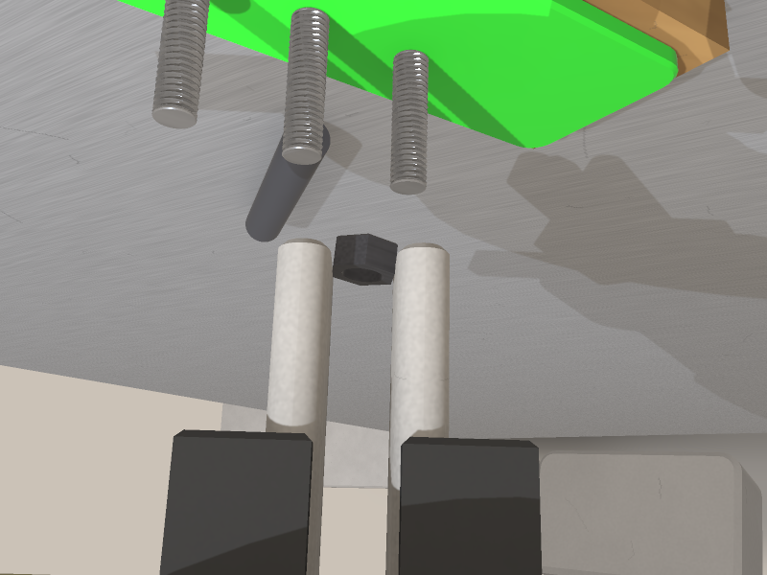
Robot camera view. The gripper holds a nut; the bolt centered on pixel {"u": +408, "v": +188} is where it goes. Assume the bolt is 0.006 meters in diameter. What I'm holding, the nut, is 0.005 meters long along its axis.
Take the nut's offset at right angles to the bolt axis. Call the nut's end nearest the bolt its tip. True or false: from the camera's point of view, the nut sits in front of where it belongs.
False
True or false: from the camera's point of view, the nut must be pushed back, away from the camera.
False
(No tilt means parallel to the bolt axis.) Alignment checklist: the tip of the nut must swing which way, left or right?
left
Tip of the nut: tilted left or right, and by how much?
Right by 4°
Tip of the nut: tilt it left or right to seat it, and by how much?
Left by 4°
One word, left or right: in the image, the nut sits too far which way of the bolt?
left
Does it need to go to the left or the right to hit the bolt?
right
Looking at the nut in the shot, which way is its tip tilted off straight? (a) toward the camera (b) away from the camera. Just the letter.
b
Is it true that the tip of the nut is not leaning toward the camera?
Yes
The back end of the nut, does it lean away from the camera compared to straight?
No
